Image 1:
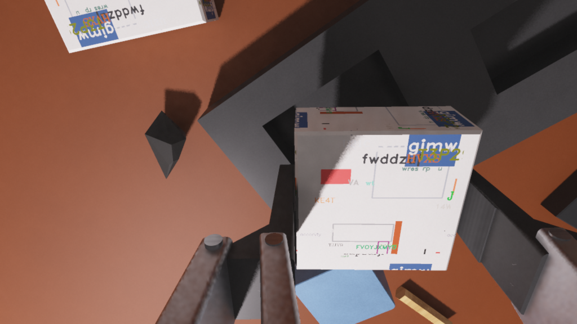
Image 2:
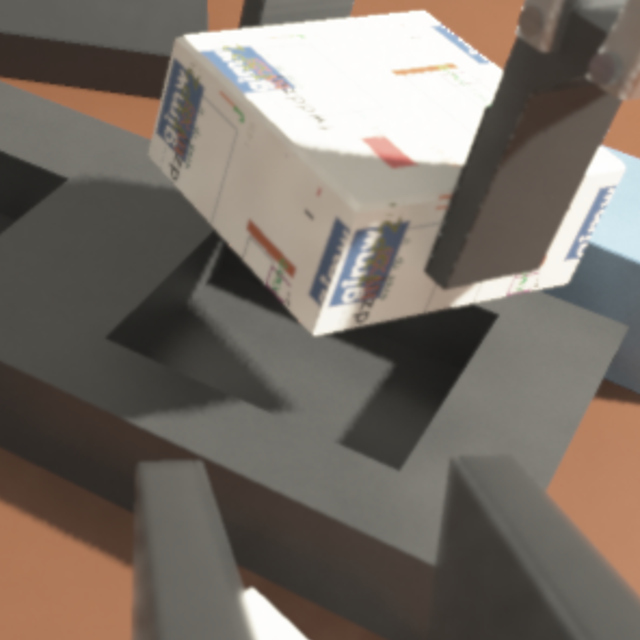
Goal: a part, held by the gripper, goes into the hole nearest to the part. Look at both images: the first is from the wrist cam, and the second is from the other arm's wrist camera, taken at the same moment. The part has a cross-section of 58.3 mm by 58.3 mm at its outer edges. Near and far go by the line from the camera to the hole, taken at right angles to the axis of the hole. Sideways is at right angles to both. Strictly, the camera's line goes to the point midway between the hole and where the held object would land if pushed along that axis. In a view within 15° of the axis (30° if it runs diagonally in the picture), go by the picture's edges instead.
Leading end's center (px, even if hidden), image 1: x=365, y=172
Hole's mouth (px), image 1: x=351, y=142
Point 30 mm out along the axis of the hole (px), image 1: x=363, y=171
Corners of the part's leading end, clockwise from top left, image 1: x=298, y=109, x=446, y=107, x=423, y=226, x=299, y=226
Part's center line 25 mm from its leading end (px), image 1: x=377, y=206
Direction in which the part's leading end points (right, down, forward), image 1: [0.03, -0.45, 0.89]
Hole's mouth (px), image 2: x=308, y=326
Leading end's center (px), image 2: x=350, y=221
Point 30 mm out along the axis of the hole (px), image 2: x=349, y=197
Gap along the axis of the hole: 2.18 cm
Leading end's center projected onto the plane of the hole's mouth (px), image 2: x=321, y=313
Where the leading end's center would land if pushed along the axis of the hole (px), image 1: x=356, y=152
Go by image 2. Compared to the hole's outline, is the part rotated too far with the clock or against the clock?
with
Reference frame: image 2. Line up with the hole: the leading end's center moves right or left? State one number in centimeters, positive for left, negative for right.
0.16
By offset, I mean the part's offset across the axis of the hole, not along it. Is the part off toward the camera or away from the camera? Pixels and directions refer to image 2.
away from the camera
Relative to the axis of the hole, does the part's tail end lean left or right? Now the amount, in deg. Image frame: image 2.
Right, 2°
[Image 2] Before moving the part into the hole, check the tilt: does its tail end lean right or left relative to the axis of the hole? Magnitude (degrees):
Right, 2°
